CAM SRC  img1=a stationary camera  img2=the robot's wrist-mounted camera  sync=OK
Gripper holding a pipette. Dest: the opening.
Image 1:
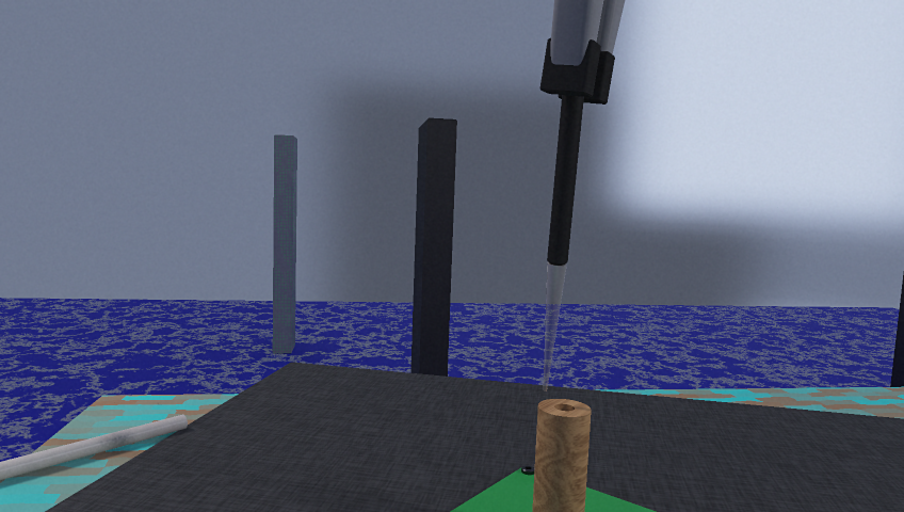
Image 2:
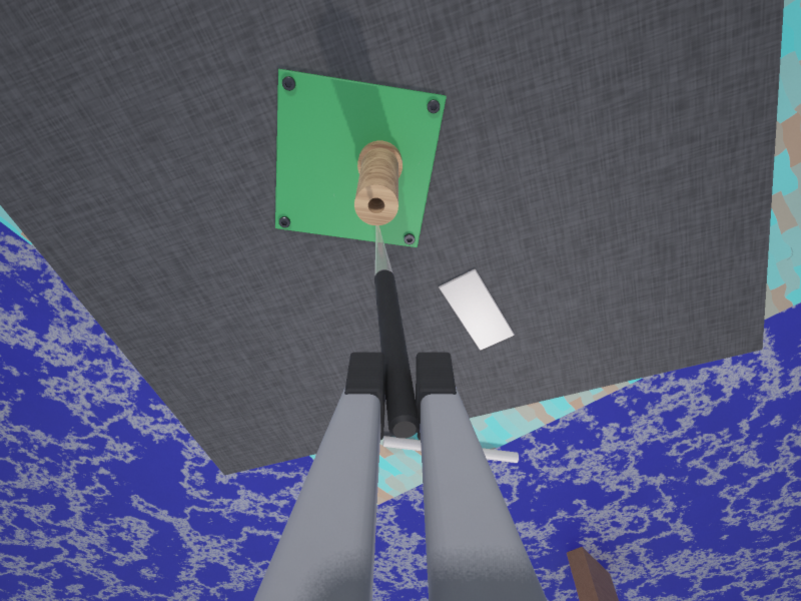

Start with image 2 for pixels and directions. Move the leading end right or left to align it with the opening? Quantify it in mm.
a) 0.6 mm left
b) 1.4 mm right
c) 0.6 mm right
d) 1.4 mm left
d

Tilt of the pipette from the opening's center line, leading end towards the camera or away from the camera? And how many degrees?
5 degrees away

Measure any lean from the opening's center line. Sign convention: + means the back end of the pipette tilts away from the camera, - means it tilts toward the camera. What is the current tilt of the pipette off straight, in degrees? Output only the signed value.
-5

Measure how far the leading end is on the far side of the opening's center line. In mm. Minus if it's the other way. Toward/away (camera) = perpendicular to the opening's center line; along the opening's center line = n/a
+7.7

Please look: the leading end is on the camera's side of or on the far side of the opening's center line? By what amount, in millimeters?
7.7 mm to the far side

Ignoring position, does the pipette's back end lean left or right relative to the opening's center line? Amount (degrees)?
5 degrees right

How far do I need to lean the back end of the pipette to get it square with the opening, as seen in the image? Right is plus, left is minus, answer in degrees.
-5°
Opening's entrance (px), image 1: (564, 407)
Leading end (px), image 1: (545, 390)
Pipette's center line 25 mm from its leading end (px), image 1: (550, 328)
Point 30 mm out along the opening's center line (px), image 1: (569, 328)
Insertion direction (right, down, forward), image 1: [-0.04, 0.99, 0.11]
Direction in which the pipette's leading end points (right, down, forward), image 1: [-0.06, 0.97, 0.22]
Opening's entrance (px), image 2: (376, 205)
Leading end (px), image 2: (377, 226)
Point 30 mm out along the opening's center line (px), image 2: (373, 236)
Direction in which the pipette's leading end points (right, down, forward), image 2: [-0.09, -0.50, 0.86]
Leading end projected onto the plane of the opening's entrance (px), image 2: (378, 221)
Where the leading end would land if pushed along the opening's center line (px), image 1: (544, 403)

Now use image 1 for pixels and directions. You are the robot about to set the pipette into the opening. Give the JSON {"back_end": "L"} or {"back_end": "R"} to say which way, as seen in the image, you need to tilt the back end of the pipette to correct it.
{"back_end": "L"}

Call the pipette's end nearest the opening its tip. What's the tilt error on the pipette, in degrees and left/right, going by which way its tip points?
2° left
